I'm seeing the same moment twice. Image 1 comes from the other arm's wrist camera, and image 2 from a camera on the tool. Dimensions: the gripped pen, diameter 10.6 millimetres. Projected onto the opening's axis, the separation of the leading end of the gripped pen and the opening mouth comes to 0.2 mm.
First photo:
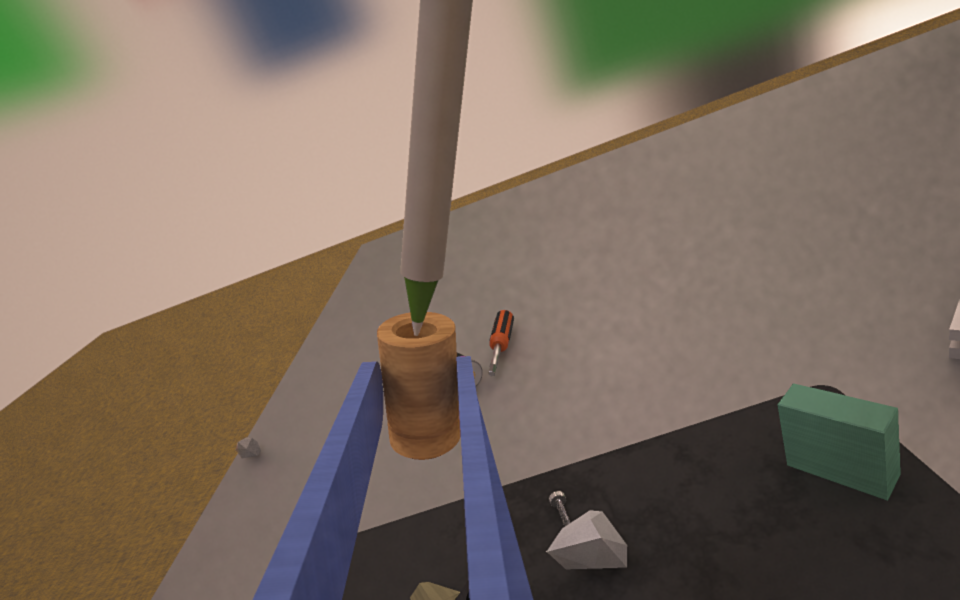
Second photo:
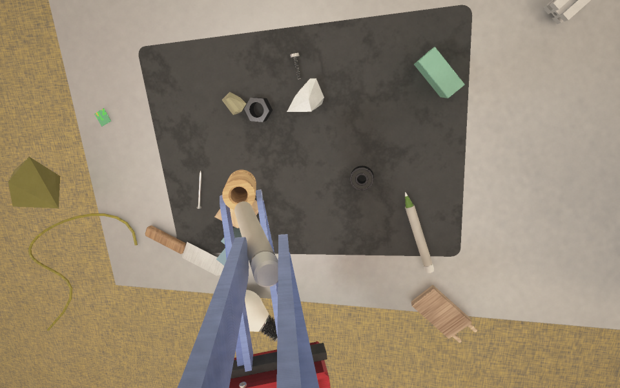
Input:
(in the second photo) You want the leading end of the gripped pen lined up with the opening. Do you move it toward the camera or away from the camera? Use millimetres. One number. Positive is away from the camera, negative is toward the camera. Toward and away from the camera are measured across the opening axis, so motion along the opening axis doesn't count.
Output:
-4.5

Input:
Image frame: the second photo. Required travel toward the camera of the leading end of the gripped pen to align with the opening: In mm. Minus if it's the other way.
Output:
4.5

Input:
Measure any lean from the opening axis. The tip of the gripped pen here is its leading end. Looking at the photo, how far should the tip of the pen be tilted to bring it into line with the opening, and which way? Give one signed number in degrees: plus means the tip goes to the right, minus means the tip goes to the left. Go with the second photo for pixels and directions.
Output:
8.5°

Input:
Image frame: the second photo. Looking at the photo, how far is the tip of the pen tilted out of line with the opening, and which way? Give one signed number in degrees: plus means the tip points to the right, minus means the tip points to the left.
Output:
-8.5°

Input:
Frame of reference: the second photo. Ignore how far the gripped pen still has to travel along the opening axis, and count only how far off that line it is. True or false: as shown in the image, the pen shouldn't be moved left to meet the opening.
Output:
False

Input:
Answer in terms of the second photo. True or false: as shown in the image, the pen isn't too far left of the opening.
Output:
True

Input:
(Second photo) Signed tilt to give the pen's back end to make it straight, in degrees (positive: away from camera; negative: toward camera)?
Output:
+2.6°

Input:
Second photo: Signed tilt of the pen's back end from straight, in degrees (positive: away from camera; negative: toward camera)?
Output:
-2.6°

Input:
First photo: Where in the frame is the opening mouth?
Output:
(416, 327)

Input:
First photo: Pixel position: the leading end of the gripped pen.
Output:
(416, 334)

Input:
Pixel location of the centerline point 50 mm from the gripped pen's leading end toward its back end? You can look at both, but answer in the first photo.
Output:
(434, 137)

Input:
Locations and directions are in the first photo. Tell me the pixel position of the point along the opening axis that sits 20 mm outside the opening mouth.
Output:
(410, 257)

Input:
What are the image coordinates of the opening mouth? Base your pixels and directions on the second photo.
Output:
(239, 195)

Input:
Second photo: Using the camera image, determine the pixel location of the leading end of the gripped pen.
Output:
(240, 202)

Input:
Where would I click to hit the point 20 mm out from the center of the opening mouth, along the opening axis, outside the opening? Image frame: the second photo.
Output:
(236, 203)

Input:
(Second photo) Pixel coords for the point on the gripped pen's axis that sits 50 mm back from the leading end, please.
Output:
(250, 227)

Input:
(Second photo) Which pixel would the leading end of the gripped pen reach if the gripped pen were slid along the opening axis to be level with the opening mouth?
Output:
(240, 202)

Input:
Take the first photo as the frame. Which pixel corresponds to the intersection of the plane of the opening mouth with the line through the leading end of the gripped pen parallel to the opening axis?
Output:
(416, 335)

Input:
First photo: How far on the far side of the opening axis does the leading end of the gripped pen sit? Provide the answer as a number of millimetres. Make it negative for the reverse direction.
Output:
-5.0

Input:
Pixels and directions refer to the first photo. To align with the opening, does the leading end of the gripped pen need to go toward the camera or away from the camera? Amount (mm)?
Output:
away, 5.0 mm
